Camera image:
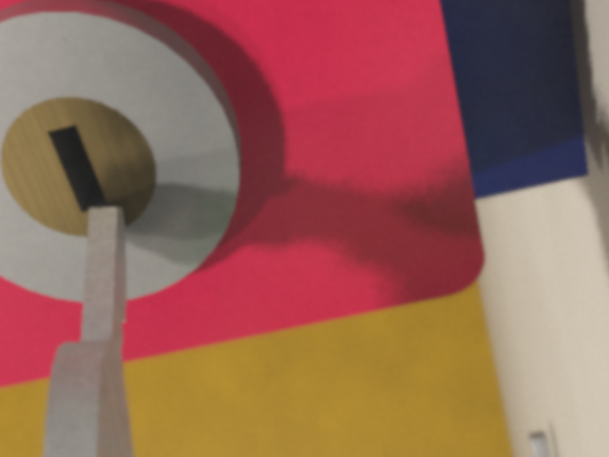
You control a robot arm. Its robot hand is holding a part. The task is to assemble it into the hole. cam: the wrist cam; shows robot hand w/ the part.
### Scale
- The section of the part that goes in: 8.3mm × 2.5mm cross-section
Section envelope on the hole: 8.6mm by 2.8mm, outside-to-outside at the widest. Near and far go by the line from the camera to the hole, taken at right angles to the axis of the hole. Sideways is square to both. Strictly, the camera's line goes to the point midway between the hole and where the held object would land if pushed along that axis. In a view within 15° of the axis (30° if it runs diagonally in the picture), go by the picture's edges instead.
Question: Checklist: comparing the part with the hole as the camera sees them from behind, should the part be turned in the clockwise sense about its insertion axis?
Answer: No

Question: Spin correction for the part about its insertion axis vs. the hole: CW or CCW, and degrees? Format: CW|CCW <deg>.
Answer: CCW 14

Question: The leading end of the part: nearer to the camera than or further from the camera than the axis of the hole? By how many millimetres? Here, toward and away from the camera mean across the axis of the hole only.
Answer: 3.6 mm further

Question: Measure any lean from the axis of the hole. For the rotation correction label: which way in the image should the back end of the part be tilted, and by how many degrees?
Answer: Left, 9°

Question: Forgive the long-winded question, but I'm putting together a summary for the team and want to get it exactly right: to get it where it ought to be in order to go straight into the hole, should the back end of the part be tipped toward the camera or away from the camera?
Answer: Toward

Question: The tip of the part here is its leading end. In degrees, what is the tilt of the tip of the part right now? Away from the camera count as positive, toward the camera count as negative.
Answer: -12°
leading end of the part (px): [110, 218]
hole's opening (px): [78, 169]
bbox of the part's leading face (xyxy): [95, 207, 125, 228]
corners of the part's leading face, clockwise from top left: [95, 209], [121, 207], [125, 227], [98, 228]
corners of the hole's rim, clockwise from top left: [47, 131], [76, 124], [109, 206], [81, 212]
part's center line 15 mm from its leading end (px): [104, 339]
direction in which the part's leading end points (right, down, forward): [-0.06, -0.78, 0.63]
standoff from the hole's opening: 0.5 mm
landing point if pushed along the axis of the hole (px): [111, 215]
